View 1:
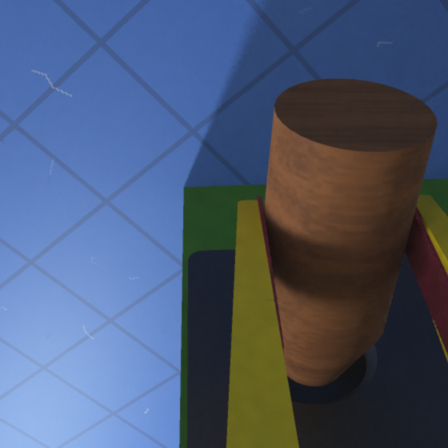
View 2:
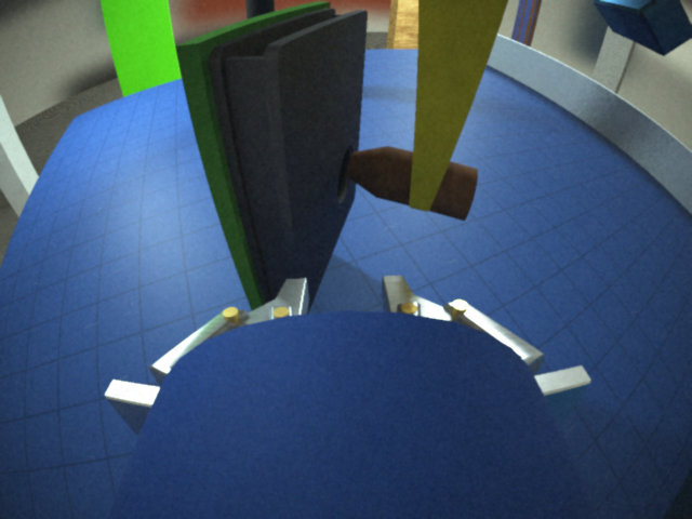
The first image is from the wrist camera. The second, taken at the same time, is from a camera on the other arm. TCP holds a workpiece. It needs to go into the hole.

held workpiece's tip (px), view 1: [310, 361]
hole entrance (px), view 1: [307, 349]
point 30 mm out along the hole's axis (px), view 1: [316, 249]
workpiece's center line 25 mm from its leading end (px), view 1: [324, 277]
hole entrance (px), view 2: [346, 174]
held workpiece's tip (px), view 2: [351, 165]
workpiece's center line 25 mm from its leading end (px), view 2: [398, 175]
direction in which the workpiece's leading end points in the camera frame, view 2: [-0.95, -0.27, 0.18]
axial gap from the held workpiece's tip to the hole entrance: 3 mm
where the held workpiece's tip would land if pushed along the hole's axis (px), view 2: [346, 164]
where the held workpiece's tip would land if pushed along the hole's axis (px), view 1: [309, 369]

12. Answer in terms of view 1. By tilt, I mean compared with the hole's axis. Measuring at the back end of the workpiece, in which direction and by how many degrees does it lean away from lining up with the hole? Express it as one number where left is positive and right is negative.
-3°

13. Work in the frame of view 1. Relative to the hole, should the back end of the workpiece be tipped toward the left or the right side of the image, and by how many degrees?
Toward the left side, 3 degrees

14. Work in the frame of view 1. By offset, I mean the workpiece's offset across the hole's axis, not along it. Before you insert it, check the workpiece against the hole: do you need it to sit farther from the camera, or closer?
Farther

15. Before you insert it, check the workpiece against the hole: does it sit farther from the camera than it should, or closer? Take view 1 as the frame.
Closer

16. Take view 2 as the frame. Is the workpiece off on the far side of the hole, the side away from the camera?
No

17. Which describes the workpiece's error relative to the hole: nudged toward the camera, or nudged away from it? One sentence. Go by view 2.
It's nudged toward the camera.
